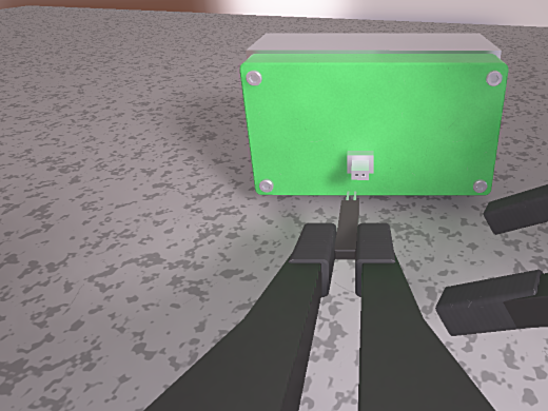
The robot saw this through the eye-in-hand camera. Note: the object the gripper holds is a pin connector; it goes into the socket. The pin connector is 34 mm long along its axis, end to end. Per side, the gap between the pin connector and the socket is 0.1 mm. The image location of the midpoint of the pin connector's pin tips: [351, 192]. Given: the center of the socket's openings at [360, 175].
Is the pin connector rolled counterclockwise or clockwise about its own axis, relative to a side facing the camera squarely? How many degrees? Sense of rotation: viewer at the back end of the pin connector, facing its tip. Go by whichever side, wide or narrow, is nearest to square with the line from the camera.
Can't tell exactly from this view: probably between 14° clockwise and 19° counterclockwise. I'd look again from closer, or from another side.
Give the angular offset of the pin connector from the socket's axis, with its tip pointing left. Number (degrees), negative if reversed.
-1
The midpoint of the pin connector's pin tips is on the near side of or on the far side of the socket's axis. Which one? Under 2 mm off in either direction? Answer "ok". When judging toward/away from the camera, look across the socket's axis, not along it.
ok
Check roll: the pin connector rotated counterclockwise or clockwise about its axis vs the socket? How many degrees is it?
Hard to tell from this view: somewhere between 12° clockwise and 21° counterclockwise. A closer look or another angle would help.
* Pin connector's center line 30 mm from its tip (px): [346, 245]
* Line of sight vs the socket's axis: 29°
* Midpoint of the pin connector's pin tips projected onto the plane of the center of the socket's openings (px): [352, 176]
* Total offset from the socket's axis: 2.8 mm
